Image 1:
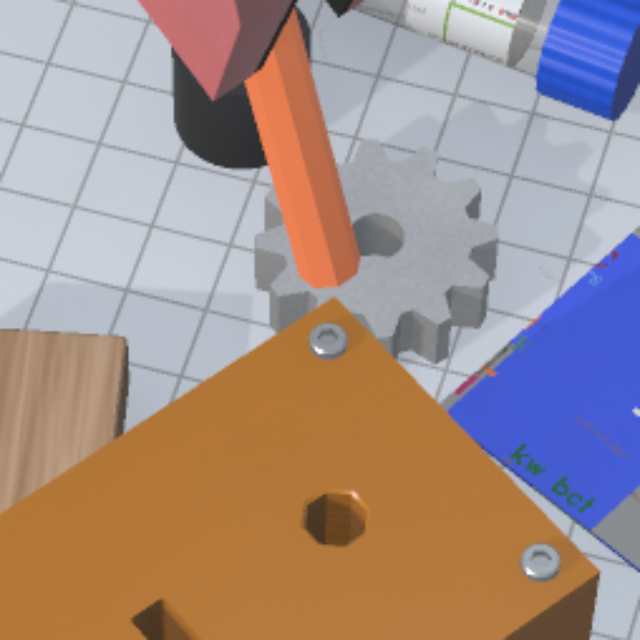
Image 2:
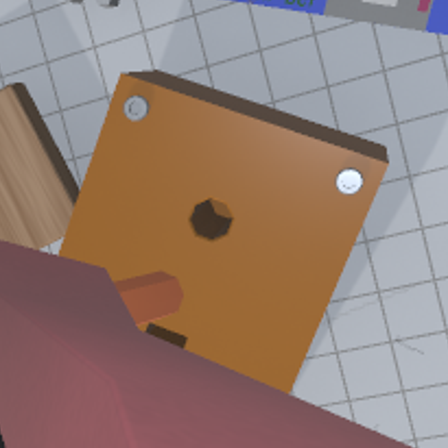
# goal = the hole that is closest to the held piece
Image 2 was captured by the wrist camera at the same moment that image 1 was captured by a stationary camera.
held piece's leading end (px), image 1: [330, 266]
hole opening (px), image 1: [335, 517]
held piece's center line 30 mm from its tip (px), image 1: [276, 70]
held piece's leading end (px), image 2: [161, 294]
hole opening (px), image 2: [211, 219]
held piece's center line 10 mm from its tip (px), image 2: [131, 302]
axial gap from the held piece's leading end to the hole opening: 60.3 mm
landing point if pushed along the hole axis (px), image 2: [211, 236]
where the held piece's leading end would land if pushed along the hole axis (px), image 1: [322, 536]
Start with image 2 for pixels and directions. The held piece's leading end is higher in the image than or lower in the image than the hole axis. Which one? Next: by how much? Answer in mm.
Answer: lower, 3.4 mm
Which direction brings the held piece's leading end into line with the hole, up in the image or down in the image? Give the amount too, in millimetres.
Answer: up, 3.4 mm
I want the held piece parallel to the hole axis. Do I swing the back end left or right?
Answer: right
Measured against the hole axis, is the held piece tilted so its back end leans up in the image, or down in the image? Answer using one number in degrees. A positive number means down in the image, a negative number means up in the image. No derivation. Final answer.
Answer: -3
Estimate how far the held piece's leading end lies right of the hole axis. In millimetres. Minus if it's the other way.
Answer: +0.2
